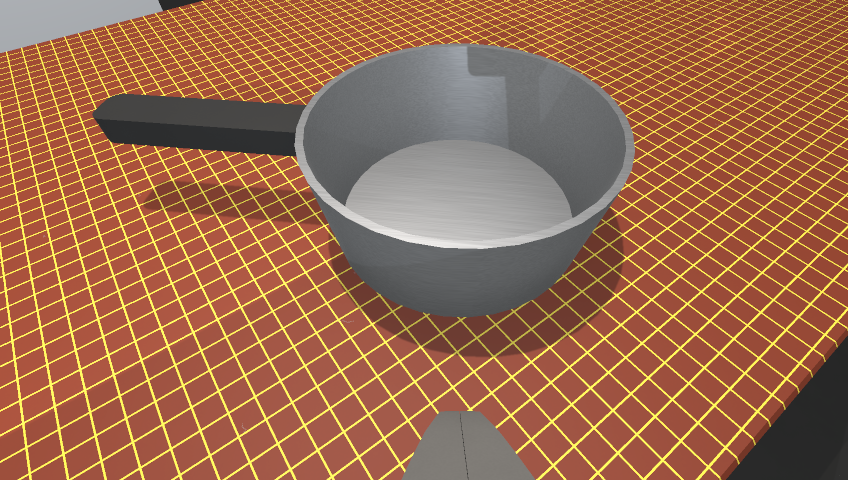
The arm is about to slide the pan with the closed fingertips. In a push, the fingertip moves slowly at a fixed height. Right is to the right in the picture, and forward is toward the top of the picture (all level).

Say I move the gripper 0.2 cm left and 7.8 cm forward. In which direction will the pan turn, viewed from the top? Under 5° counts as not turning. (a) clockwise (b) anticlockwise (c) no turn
c

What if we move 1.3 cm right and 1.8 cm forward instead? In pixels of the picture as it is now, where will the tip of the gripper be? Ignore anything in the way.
(488, 368)
